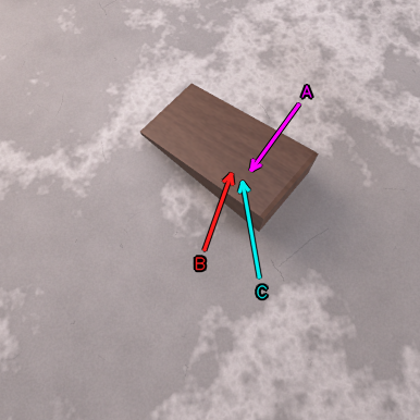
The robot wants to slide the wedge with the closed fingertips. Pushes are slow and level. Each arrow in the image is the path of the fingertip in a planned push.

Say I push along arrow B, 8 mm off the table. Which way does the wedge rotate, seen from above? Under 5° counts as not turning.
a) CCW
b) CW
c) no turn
c
